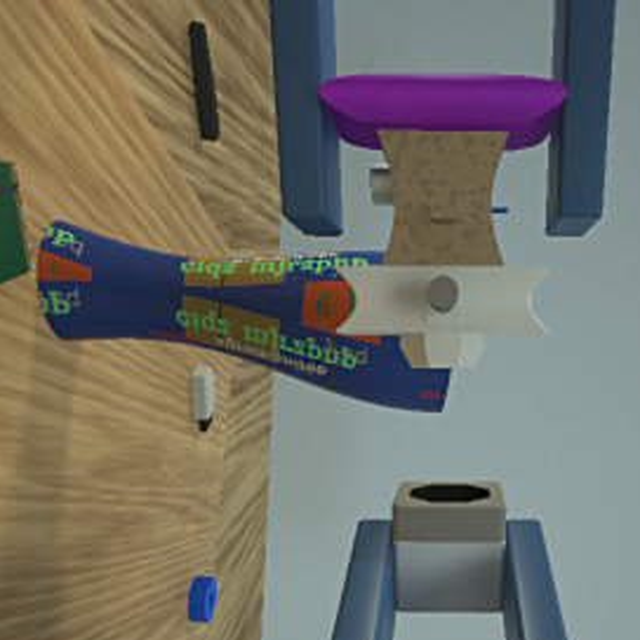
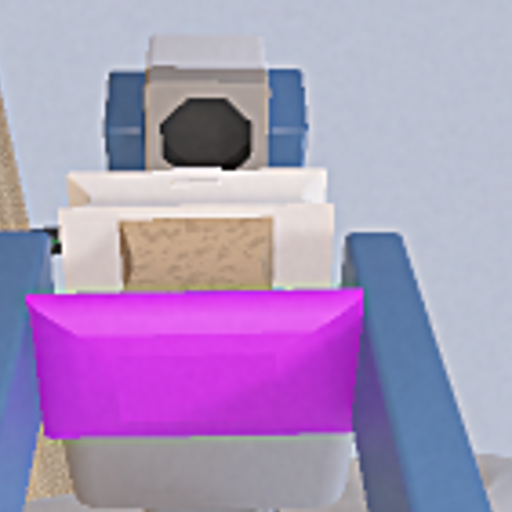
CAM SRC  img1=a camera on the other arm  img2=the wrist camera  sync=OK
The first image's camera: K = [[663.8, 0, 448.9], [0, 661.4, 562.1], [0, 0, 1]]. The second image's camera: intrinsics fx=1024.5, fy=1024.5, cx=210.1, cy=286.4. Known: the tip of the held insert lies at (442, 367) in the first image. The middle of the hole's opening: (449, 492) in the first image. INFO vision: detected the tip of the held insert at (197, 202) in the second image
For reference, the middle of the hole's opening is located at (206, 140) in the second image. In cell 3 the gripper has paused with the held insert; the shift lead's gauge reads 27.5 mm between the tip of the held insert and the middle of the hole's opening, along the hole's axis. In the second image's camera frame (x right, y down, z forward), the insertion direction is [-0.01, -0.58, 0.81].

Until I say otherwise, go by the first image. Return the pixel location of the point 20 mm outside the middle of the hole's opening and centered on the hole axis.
(450, 403)

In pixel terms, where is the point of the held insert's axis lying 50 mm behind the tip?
(443, 103)

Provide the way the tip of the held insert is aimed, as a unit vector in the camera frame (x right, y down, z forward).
[0.00, 0.96, 0.29]

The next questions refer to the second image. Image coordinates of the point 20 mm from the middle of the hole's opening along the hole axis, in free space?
(206, 190)

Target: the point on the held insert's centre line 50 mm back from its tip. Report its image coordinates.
(196, 375)

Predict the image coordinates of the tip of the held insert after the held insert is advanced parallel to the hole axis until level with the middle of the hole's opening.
(197, 130)

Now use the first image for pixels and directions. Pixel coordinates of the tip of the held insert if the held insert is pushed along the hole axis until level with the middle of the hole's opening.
(442, 490)

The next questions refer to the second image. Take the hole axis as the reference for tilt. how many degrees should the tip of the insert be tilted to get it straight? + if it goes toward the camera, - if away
+3°

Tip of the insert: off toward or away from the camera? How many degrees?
Away, 3°

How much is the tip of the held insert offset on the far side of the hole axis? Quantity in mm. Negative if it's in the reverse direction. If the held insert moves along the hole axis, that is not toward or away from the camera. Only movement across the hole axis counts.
-2.1

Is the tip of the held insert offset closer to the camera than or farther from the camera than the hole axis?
closer

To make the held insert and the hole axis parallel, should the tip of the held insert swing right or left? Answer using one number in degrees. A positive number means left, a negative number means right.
0

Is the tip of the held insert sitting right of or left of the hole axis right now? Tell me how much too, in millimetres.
left, 1.7 mm

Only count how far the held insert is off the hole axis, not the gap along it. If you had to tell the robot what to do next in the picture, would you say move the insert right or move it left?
I'd say move it right.
